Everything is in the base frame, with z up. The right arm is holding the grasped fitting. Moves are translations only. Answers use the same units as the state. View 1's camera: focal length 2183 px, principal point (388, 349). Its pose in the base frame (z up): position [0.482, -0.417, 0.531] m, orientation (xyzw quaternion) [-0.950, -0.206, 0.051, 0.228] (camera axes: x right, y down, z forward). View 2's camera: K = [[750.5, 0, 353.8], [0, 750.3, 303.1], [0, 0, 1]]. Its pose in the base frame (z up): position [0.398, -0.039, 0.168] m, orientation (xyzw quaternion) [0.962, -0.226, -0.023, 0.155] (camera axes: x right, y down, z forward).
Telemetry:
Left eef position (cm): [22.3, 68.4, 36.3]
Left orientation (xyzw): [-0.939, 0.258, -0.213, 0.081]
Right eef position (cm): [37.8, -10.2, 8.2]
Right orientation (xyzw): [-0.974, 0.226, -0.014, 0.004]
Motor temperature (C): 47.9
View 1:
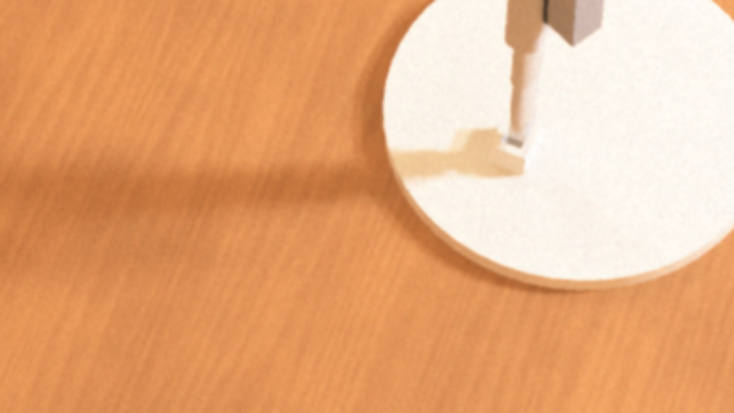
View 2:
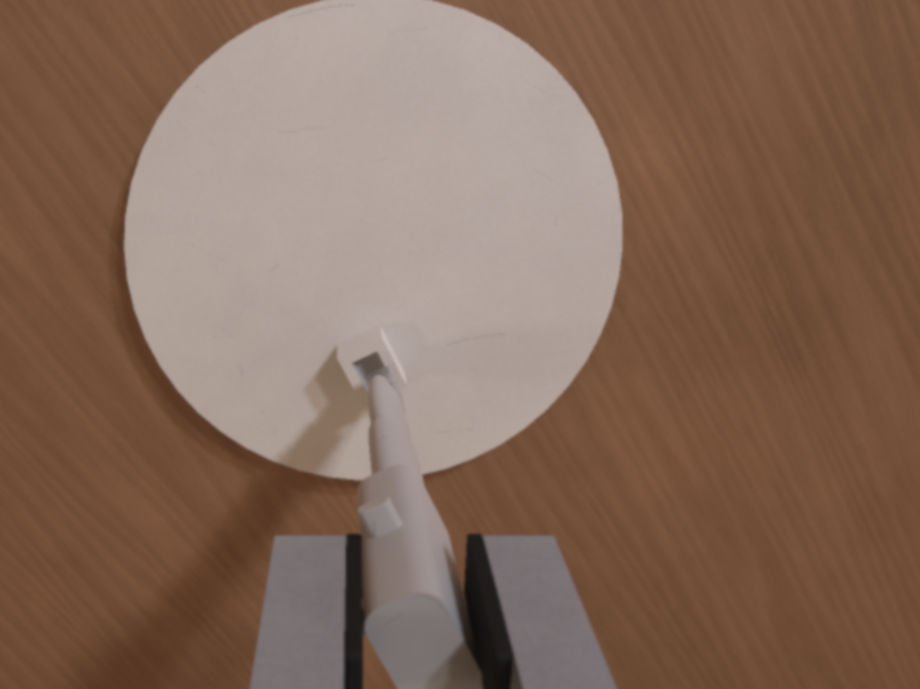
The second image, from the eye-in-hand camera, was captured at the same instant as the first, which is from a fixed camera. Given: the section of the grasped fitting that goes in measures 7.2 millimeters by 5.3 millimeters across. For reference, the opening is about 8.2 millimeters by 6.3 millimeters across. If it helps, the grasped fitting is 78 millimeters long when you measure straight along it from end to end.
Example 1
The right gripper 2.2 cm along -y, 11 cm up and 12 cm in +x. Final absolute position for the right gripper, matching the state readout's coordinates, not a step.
[49.8, -12.4, 19.2]
